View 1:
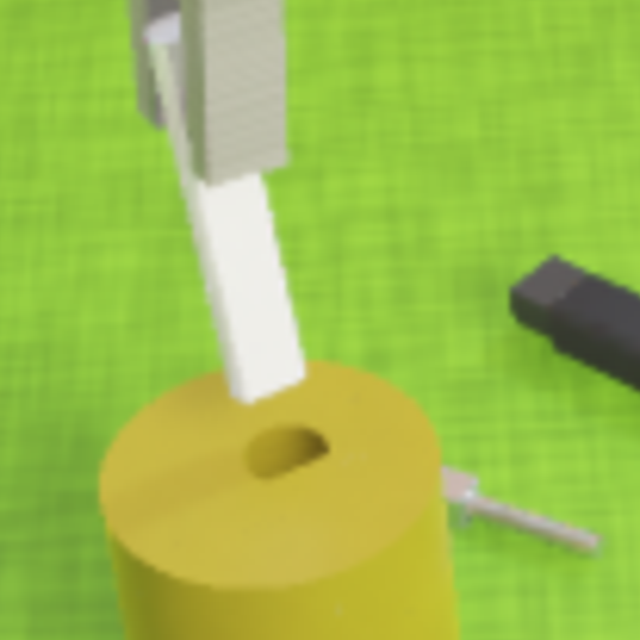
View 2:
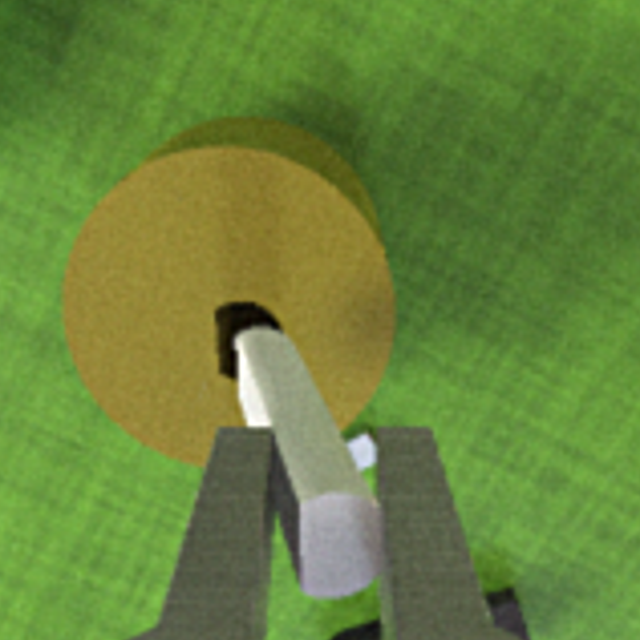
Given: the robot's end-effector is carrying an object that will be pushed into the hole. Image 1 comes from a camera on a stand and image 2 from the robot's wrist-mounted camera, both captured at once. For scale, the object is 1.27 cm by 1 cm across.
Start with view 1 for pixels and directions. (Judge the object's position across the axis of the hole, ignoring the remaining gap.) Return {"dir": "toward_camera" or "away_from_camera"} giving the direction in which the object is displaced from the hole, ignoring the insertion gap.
{"dir": "away_from_camera"}
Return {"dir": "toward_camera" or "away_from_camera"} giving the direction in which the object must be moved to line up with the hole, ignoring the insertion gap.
{"dir": "toward_camera"}
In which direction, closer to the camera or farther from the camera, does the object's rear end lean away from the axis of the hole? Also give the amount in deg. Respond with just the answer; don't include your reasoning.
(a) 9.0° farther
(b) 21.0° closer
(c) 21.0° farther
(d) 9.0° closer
a
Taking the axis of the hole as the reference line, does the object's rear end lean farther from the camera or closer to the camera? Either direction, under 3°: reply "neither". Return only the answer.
Farther
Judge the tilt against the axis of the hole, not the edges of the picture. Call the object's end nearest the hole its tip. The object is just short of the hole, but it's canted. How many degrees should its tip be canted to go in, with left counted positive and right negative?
+4.2°
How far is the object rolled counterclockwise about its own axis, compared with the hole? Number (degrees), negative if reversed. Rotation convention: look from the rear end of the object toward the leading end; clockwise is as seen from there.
-1.3
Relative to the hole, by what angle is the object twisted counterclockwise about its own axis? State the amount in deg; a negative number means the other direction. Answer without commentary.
-1.3
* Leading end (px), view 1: (267, 380)
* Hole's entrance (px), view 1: (285, 453)
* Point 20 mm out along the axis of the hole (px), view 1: (272, 361)
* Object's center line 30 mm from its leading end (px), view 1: (231, 224)
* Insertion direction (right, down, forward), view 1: [0.11, 0.81, 0.58]
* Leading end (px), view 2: (260, 365)
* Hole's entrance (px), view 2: (242, 341)
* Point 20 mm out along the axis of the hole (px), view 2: (233, 378)
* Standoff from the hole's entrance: 13.0 mm
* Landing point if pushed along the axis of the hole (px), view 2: (264, 342)
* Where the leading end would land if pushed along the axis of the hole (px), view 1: (276, 440)
